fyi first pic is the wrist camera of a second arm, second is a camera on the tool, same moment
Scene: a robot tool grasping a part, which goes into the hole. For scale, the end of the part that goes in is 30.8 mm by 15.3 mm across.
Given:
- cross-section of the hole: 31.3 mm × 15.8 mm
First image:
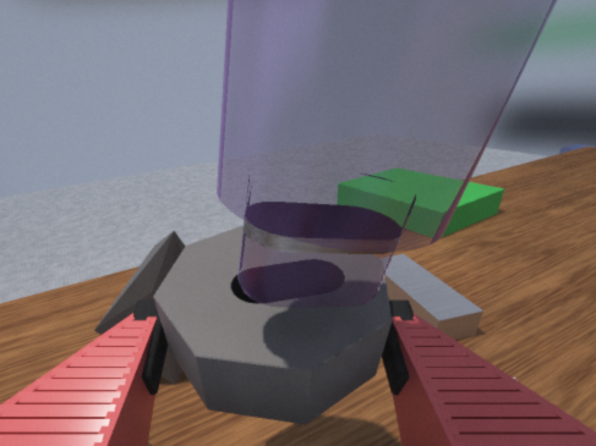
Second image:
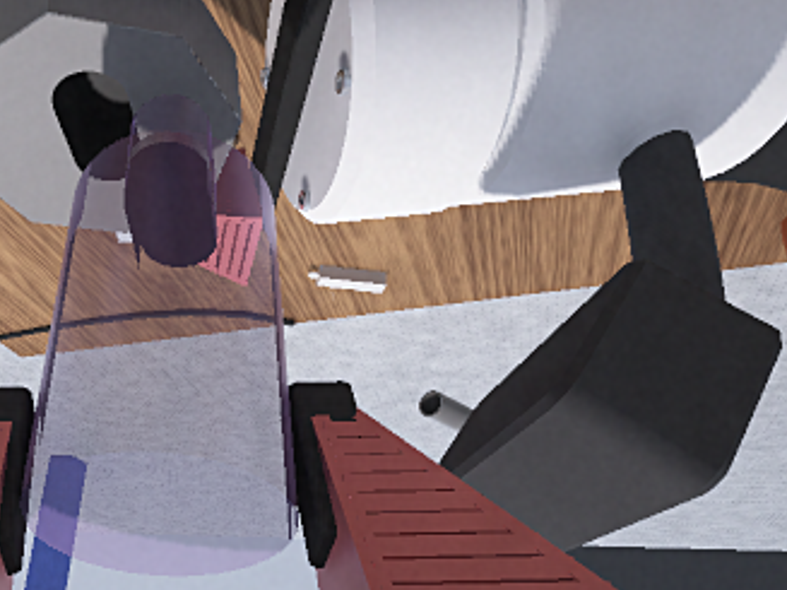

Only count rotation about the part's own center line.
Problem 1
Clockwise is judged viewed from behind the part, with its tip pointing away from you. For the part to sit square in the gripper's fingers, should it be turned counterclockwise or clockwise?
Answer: clockwise
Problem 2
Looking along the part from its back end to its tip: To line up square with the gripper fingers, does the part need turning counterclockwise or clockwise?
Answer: clockwise
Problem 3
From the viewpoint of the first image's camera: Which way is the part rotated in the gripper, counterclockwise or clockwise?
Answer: counterclockwise
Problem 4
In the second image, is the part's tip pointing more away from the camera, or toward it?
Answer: away
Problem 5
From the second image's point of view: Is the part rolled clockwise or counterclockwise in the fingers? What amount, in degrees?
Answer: 9 degrees counterclockwise
